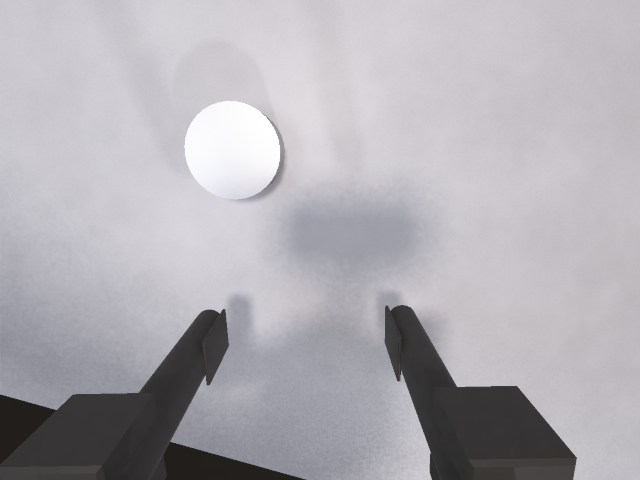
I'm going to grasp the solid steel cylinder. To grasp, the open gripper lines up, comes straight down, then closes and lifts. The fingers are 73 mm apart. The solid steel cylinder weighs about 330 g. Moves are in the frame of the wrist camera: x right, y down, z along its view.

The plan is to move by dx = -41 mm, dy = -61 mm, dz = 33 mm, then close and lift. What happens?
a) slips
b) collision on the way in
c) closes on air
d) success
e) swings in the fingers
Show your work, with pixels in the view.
Open fingertips: [169, 203] and [300, 199]
Their height above the table: 12 mm
Way in: clear.
The fingers overlap it by 12 mm from their tips.
They meet a corner or a slope.
That's too steep for friction to hold.
Answer: a
